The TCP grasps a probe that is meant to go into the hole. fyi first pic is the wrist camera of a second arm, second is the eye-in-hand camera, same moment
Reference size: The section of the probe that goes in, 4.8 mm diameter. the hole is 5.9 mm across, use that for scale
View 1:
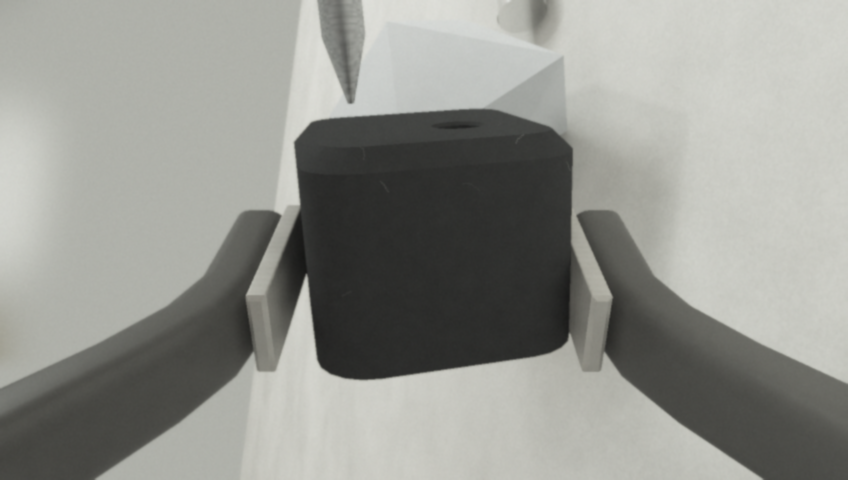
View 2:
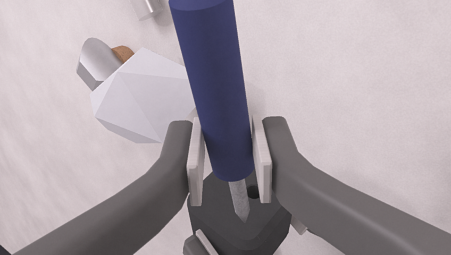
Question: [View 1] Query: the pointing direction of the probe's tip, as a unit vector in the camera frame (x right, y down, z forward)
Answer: [0.09, 0.98, 0.17]
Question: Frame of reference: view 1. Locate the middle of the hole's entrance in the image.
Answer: [457, 124]
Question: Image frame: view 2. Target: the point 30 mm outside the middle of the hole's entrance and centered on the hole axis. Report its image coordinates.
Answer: [256, 137]
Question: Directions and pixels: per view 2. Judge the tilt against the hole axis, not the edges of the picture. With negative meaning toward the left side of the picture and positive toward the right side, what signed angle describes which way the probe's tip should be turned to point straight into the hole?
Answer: -7°
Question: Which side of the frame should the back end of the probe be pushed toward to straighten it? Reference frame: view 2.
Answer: Right
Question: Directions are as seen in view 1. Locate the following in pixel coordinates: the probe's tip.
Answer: [351, 103]
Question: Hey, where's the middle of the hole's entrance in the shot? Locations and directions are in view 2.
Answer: [254, 191]
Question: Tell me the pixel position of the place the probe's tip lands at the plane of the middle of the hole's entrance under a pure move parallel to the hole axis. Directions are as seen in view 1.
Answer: [353, 140]
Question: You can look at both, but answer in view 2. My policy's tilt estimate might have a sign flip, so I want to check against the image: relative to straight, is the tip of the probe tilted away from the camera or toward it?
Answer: The tip is tilted toward the camera.
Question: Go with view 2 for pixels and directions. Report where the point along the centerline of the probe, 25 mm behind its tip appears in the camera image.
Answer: [235, 173]
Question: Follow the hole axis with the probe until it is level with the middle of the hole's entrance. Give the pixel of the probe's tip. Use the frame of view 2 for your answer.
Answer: [244, 227]
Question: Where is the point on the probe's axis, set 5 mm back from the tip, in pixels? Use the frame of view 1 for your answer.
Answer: [345, 57]
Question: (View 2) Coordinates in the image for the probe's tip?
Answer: [244, 222]
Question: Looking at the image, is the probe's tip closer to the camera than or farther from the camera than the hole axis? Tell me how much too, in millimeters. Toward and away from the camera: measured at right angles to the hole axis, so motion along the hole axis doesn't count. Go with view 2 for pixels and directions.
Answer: 14.8 mm closer
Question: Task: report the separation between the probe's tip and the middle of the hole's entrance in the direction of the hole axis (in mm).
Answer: 4.0
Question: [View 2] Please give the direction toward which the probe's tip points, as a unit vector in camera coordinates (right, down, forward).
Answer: [0.14, 0.74, 0.66]
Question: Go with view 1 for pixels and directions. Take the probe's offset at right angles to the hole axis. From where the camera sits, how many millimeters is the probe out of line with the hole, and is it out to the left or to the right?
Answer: 12.4 mm, to the left
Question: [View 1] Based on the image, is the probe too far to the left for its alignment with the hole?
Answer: Yes
